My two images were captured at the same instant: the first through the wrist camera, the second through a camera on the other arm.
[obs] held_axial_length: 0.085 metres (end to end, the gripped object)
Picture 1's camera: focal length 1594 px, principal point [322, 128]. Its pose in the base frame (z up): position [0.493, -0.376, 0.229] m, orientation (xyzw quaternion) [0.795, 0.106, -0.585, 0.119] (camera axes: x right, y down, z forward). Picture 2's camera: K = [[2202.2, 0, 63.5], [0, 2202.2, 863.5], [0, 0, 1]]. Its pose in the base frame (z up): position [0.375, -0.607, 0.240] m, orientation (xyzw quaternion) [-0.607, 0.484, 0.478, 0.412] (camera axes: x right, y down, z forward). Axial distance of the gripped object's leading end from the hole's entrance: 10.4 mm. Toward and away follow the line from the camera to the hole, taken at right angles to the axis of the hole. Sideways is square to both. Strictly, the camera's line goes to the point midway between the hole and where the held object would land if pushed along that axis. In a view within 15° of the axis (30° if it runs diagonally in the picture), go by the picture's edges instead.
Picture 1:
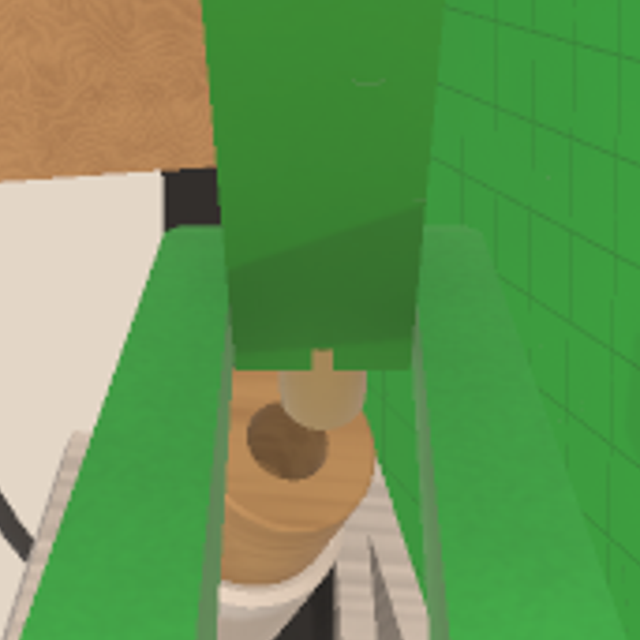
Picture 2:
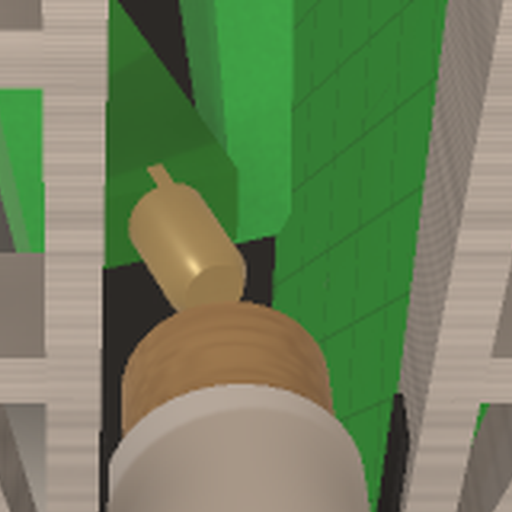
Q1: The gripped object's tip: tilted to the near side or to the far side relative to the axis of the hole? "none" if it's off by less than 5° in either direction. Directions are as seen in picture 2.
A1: none

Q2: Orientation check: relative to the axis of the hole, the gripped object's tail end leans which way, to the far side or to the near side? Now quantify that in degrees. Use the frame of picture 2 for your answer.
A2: near side, 3°

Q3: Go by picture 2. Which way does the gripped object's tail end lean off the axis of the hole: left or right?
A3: left

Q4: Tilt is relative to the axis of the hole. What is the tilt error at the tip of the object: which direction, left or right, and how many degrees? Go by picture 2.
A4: Right, 18°

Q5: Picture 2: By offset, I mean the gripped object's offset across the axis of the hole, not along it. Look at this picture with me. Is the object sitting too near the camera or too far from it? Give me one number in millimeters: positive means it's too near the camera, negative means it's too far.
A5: +2 mm

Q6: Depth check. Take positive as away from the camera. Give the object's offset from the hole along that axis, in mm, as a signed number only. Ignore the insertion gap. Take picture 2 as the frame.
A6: -2

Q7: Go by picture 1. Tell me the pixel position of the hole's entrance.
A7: [287, 440]

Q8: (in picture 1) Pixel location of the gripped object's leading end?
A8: [322, 401]

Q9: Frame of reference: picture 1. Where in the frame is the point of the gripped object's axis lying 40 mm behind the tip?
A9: [322, 81]

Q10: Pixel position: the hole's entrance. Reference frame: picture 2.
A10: [224, 388]

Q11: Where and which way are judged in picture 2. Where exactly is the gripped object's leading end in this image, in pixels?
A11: [214, 292]

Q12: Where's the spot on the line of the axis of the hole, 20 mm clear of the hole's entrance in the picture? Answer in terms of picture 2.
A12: [212, 246]

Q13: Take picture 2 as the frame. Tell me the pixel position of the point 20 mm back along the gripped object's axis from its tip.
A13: [131, 166]

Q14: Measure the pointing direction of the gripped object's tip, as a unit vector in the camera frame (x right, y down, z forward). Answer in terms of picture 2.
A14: [0.30, 0.70, -0.65]

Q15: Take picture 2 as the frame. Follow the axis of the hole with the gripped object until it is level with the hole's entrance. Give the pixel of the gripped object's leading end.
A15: [220, 369]

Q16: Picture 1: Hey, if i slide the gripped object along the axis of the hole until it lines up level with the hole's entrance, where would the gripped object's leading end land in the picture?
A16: [284, 459]

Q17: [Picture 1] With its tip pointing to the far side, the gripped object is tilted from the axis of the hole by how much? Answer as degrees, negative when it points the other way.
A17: 10

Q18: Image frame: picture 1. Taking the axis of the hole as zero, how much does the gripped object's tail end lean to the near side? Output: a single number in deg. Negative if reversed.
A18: 10
